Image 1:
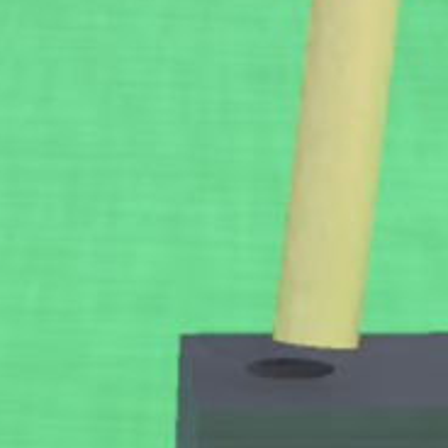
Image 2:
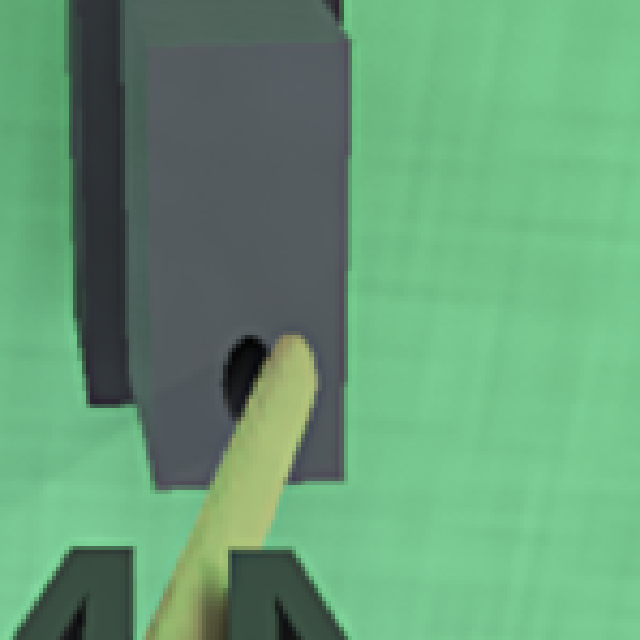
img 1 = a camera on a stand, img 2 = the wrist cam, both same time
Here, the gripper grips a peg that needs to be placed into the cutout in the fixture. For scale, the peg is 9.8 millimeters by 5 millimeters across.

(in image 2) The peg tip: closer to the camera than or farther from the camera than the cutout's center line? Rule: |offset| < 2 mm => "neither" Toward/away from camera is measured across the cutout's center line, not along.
neither
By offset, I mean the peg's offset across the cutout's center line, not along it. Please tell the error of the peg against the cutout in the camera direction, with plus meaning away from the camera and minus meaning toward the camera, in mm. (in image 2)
-0.8 mm
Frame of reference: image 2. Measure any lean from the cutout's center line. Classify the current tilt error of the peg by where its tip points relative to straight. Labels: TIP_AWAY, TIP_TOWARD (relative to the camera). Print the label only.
TIP_AWAY
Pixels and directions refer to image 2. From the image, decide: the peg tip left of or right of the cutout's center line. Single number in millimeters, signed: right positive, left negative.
4.0
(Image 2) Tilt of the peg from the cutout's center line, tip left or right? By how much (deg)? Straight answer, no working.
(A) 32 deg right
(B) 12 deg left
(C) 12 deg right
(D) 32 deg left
C
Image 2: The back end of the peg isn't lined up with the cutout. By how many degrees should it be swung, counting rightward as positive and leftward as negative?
+12°
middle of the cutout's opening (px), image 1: (290, 368)
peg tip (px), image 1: (314, 342)
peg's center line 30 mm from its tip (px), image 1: (345, 84)
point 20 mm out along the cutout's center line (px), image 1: (298, 210)
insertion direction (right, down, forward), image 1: [0.04, 0.93, 0.37]
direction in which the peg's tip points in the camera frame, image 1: [-0.08, 0.99, 0.13]
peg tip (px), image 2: (290, 380)
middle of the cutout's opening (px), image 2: (249, 382)
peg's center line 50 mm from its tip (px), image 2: (222, 552)
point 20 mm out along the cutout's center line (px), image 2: (276, 460)
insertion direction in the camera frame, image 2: [-0.11, -0.33, 0.94]
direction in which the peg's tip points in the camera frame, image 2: [0.14, -0.24, 0.96]
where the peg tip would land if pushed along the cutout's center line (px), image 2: (283, 362)
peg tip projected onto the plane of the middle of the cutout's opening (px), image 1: (312, 381)
